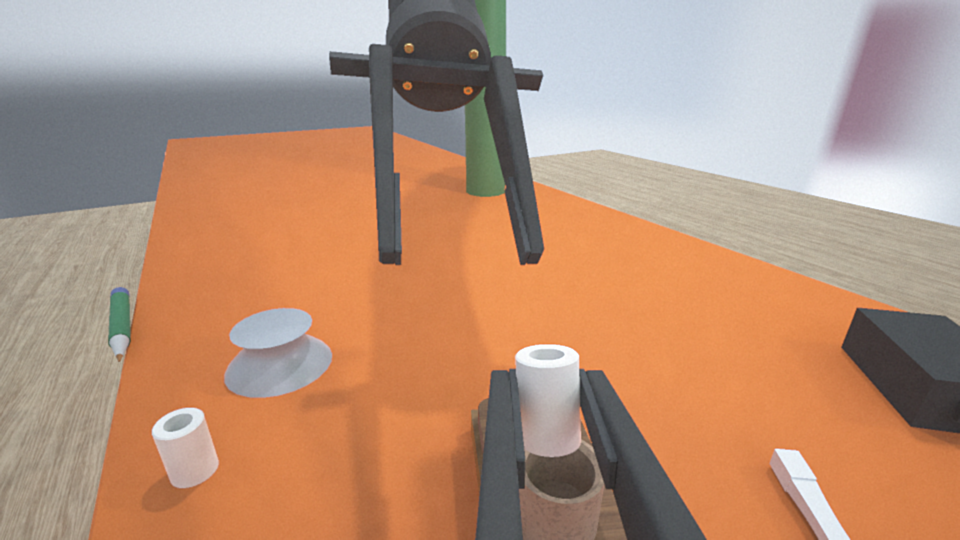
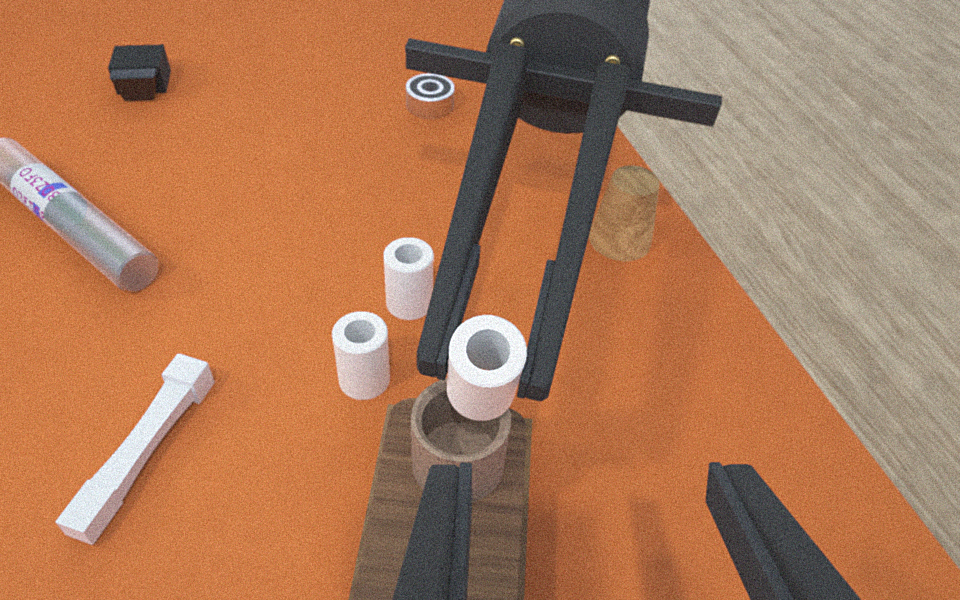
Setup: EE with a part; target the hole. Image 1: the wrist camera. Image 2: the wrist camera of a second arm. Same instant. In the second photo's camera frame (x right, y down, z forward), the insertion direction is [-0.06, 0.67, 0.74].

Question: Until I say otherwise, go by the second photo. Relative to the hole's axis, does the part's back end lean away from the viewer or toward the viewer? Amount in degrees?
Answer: toward, 16°

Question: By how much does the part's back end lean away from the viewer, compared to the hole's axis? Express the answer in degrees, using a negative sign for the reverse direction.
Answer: -16

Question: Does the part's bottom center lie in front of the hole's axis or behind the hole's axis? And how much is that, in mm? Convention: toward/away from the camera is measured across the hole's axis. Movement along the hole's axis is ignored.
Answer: behind, 2 mm
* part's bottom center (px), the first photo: [549, 439]
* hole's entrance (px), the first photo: [560, 465]
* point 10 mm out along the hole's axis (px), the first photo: [562, 442]
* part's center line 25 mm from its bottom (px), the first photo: [547, 365]
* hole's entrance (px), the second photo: [461, 417]
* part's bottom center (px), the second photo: [481, 387]
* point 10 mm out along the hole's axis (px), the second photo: [462, 398]
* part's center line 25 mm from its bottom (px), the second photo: [487, 355]
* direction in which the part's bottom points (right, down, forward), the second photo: [-0.06, 0.44, 0.90]
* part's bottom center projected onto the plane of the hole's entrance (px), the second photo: [478, 414]
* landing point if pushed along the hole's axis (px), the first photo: [547, 470]
